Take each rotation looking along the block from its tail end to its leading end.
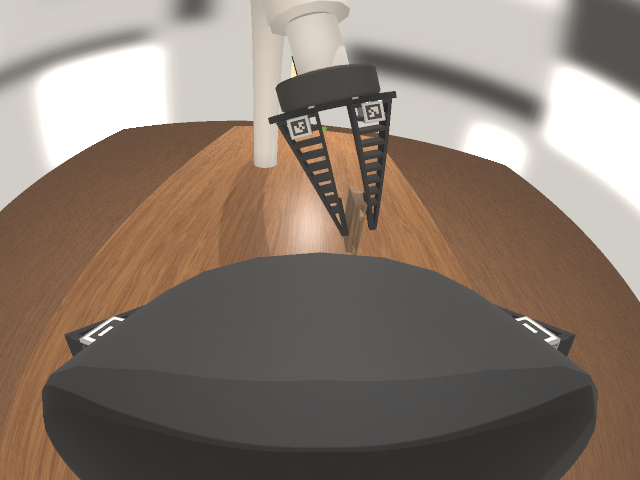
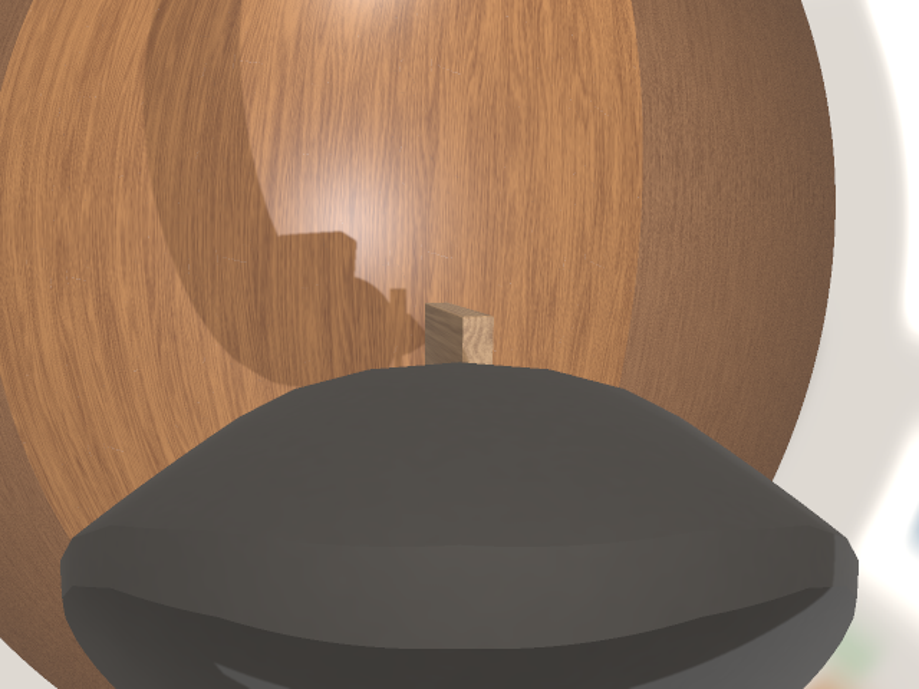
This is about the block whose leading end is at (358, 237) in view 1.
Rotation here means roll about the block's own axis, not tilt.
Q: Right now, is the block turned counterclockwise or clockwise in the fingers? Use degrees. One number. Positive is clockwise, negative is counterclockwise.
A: -19
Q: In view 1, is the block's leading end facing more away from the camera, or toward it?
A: Toward
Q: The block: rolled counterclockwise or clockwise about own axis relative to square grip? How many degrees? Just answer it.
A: Counterclockwise, 19°
